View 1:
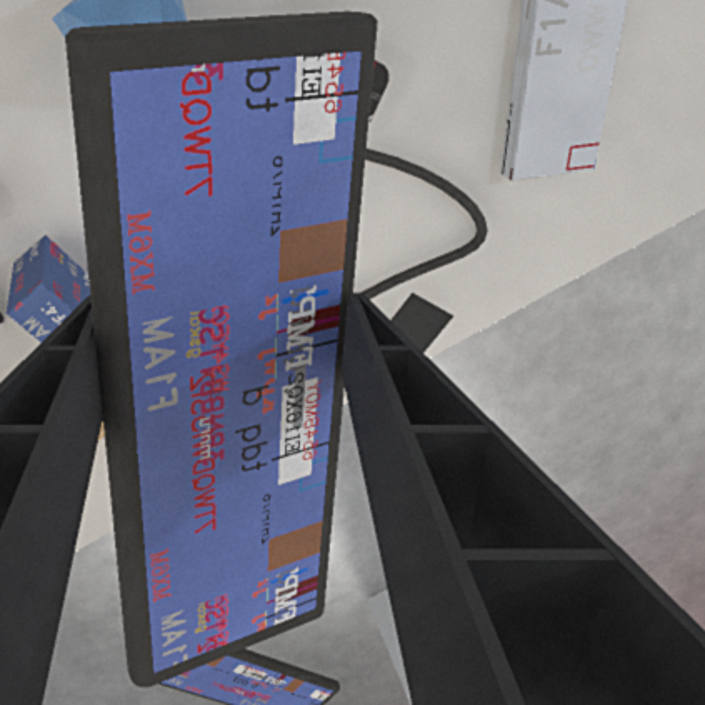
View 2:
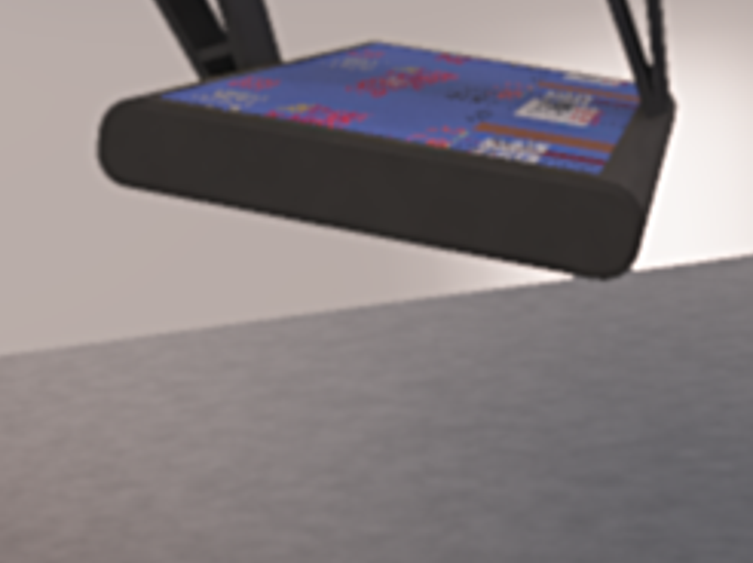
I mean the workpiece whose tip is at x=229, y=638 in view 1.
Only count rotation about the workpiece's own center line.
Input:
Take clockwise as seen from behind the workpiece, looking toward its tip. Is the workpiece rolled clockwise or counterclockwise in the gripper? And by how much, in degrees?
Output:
25° counterclockwise
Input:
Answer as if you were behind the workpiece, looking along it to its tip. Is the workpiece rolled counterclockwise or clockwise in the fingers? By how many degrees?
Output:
25° counterclockwise
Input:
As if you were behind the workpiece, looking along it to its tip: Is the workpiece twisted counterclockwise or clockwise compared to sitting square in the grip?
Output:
Counterclockwise
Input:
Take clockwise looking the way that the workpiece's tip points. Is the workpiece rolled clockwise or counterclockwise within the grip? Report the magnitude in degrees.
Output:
25° counterclockwise
